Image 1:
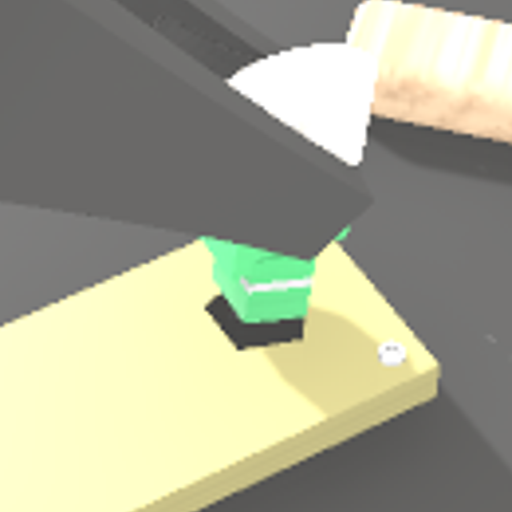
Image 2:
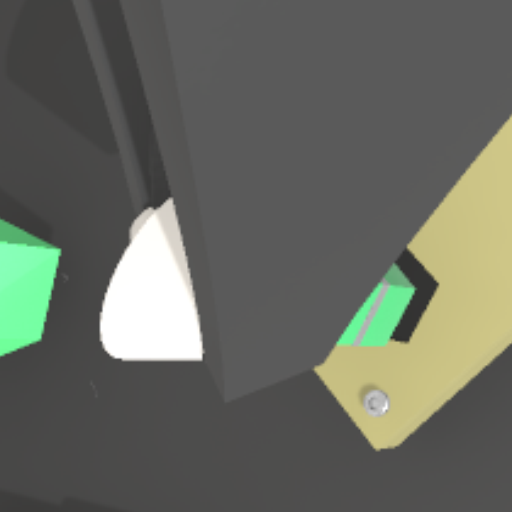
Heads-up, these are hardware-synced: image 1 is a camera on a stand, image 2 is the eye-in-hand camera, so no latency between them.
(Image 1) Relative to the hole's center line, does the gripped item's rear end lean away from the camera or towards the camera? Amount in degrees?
towards, 1°
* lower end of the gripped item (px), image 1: [265, 288]
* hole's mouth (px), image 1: [259, 311]
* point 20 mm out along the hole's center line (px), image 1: [262, 227]
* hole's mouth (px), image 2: [386, 292]
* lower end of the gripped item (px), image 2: [369, 296]
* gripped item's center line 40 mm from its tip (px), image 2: [198, 278]
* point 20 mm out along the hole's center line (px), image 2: [323, 285]
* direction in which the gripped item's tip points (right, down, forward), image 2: [0.69, -0.01, 0.73]
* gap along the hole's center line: 4.8 mm
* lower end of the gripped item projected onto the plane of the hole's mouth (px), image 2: [383, 298]
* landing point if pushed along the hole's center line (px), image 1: [264, 307]

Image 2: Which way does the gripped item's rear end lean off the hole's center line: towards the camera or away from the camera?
away

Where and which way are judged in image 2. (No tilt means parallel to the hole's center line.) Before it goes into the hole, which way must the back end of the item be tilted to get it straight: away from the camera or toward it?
The back end must be tilted 4° toward the camera.
